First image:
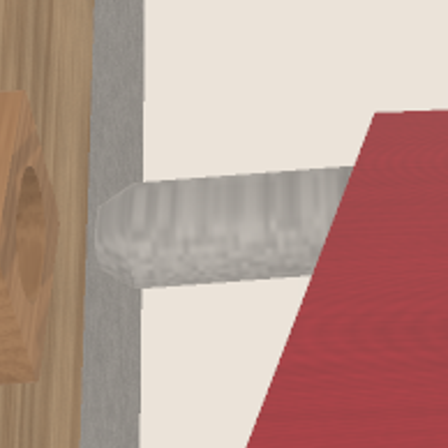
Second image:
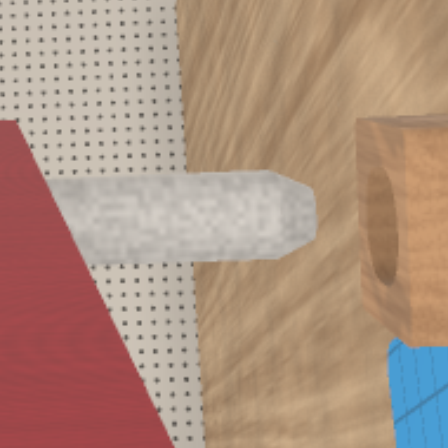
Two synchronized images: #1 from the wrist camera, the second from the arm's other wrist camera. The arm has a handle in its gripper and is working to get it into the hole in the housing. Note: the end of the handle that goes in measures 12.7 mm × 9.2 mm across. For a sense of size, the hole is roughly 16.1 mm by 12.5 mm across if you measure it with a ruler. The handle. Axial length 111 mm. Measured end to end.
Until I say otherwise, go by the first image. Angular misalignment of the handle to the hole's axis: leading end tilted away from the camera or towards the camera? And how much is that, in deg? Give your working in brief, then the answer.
If it were straight, the handle would be seen about 80° from end-on
It's seen about 80° from end-on
Its rear end leans 80 - 80 = 0°
Final answer: 0°

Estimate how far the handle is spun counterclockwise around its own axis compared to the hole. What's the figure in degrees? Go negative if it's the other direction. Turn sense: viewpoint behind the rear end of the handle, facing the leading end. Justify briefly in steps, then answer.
Across its leading end, its midline runs from (97, 263) to (103, 213)
Matched to the hole, that would run from (97, 263) to (103, 213)
So it's rolled about 0°
Final answer: 0

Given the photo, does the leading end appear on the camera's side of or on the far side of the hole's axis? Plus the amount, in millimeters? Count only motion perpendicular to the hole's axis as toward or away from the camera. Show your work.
The first image: leading end at (100, 238), hole at (31, 234)
The second image: leading end at (310, 212), hole at (381, 225)
Let g be the gap along the axis, d the offset away from the first image's camera, and s the offset downward in the first image
s ≈ 1.1 mm
In the first image it looks 7.5 mm out along the axis: 0.98 g + 0.21 d = 7.5
In the second image it looks -1.6 mm across the axis (down is positive): -0.8 d - 0.6 s = -1.6
Solving: g = 7.4 mm, d = 1.2 mm
Final answer: Far side, 1.2 mm

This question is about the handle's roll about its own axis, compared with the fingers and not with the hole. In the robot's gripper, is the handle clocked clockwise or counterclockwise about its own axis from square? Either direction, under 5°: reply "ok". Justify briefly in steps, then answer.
Across its leading end, its midline runs from (97, 263) to (103, 213)
Square in the fingers, that would run from (95, 254) to (104, 222)
So it's rolled about 20° counterclockwise
Final answer: Counterclockwise
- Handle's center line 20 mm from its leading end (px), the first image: (280, 224)
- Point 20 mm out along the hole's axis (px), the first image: (212, 219)
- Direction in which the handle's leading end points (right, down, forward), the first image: [-1.00, 0.08, 0.00]
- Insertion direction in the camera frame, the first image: [-1.00, 0.08, -0.01]
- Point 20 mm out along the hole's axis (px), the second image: (191, 232)
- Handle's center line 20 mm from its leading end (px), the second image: (122, 219)
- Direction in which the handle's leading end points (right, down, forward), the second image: [1.00, -0.04, -0.08]
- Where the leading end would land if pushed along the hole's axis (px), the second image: (380, 210)
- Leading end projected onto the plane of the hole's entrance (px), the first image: (34, 243)
